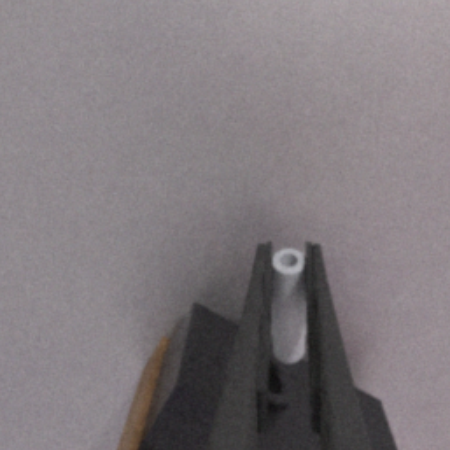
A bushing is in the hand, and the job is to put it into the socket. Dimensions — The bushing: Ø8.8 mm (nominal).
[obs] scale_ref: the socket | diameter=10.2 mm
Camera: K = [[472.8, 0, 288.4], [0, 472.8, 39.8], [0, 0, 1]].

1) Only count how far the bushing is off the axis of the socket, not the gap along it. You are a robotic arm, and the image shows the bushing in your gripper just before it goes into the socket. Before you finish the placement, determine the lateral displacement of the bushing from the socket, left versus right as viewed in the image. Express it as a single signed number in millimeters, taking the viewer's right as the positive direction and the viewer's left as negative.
+1.3 mm
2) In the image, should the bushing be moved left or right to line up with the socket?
Left
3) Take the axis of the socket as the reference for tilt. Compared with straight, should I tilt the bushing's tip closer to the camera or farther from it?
Closer to the camera.
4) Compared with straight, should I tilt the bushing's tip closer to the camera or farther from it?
Closer to the camera.
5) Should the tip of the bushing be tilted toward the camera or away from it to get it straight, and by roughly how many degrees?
Toward the camera, 28°
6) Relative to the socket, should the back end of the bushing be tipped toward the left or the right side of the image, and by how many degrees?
Toward the right side, 21 degrees
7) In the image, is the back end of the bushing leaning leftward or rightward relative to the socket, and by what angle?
Leftward, 21°
